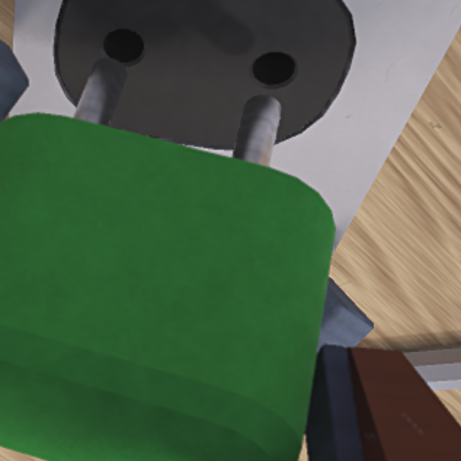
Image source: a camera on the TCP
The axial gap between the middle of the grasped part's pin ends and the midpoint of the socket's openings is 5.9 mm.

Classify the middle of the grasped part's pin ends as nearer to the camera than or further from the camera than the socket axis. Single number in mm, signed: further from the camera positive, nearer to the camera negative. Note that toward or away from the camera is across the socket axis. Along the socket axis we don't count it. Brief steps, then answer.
Tip at [186, 87], socket at [197, 59]
Gap along the axis ≈ 5.9 mm
Pushed straight in, it lands at [189, 56]
Its miss has a component of 2.9 px nearer to the camera
Scale that way ≈ 6.49 px/mm
Offset = 2.9 / 6.49 = 0.4 mm
Final answer: -0.4
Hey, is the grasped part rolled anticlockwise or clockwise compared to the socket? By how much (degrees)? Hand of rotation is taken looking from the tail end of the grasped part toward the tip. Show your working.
Across its tip, its midline runs from [94, 65] to [280, 110]
Matched to the socket, that would run from [94, 64] to [280, 111]
So it's rolled about 0°
Final answer: 0 degrees
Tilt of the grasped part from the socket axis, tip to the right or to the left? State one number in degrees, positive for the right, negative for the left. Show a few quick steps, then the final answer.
Tip at [186, 87]
30 mm back along its center line: [127, 279]
If it were straight, that would be at [167, 283]
The difference has a component of 40.2 px to the left
At about 9.73 px/mm, that's 40.2 / 9.73 = 4.1 mm
Its tail end leans asin(4.1 / 30) = 8° that way, so its tip points to the right
Final answer: 8
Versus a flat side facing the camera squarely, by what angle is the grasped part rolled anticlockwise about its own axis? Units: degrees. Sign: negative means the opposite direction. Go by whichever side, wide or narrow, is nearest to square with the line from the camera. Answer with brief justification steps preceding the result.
Across its tip, its midline runs from [94, 65] to [280, 110]
Square to the camera, that would run from [94, 62] to [279, 112]
So it's rolled about 2° anticlockwise
Final answer: 2
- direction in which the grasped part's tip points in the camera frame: [0.30, -0.80, 0.52]
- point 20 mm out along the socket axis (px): [188, 175]
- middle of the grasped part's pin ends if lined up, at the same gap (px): [195, 90]
